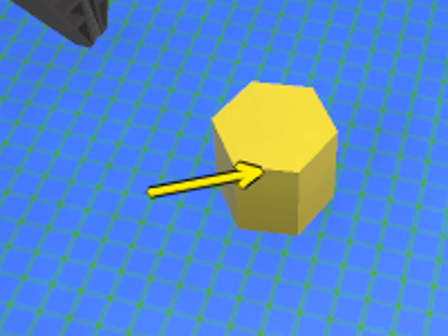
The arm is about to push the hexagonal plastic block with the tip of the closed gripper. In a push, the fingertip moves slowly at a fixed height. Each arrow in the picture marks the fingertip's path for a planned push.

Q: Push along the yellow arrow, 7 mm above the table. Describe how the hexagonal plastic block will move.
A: It slides, and turns clockwise by about 25° (seen from above).
